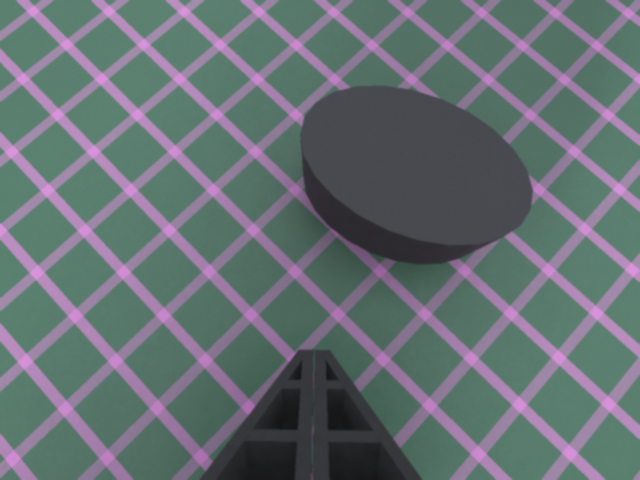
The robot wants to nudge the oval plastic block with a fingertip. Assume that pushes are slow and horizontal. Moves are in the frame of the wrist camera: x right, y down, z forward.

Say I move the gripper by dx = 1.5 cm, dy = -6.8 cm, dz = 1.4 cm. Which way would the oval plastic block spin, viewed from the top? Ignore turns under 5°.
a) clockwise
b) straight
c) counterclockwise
a

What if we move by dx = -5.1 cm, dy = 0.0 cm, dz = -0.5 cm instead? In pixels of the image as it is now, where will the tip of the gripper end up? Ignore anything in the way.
[106, 383]

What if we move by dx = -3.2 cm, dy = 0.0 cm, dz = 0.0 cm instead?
[189, 377]
